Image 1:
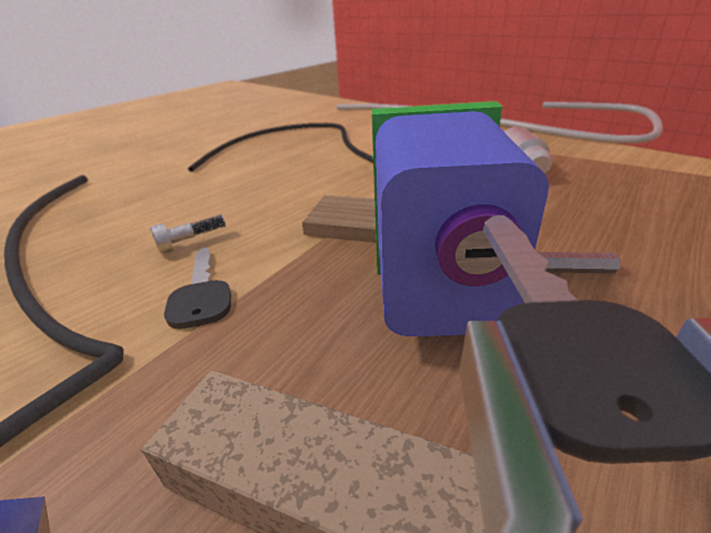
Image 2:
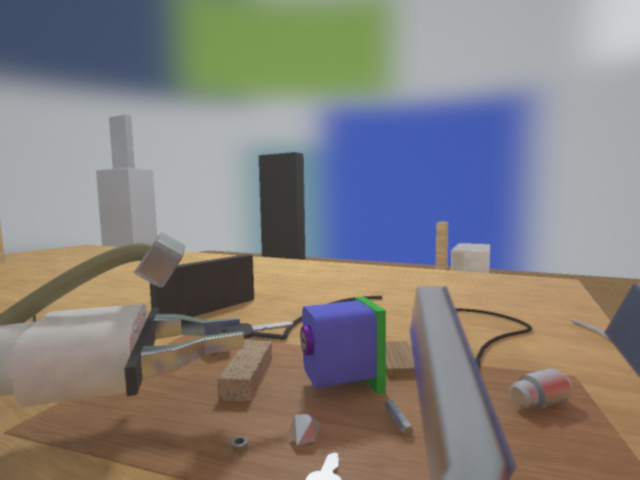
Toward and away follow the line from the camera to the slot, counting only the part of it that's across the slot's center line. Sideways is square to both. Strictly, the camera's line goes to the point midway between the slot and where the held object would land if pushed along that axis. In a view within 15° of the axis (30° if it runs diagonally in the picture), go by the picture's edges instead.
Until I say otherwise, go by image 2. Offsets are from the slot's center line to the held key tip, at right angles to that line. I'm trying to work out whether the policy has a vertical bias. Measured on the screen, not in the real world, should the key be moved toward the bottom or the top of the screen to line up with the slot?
Bottom
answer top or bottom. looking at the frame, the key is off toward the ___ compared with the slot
top
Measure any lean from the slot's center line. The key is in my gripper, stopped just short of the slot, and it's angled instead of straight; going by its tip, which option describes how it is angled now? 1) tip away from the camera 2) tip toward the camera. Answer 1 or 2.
1
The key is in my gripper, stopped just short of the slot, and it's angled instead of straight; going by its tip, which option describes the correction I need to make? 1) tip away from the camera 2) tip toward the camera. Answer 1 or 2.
2
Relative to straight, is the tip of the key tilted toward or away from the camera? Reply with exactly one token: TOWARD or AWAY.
AWAY
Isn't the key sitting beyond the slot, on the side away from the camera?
No
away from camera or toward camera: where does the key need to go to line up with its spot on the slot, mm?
away from camera, 5 mm
